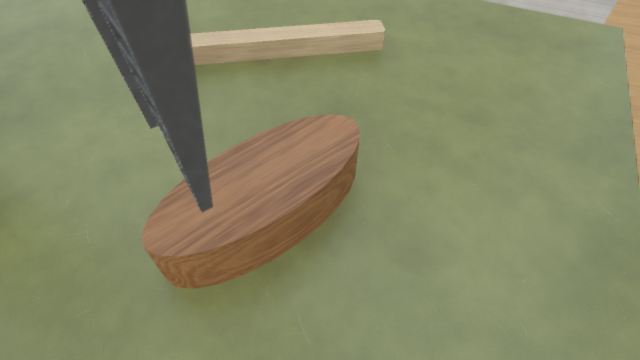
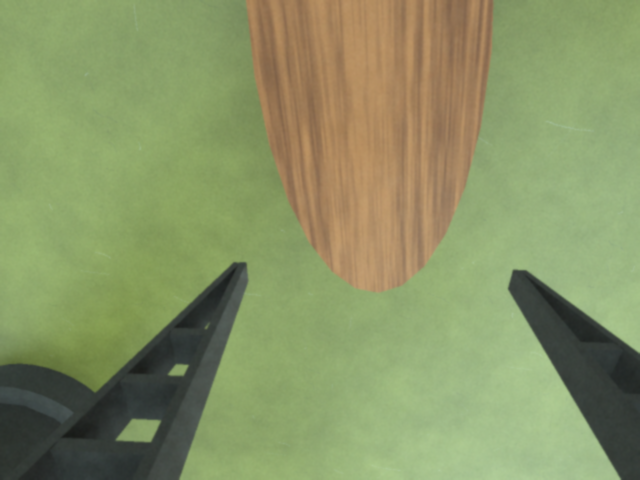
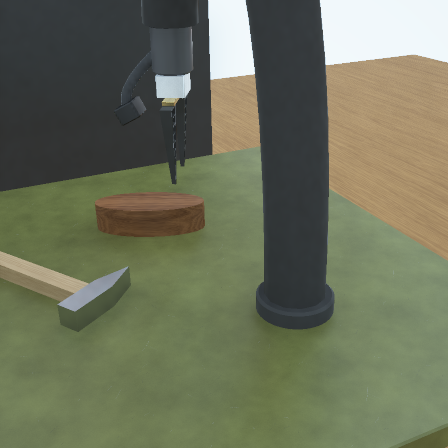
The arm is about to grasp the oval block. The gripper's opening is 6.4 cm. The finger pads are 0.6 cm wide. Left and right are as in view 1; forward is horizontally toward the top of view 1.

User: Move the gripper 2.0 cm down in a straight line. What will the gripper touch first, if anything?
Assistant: Nothing
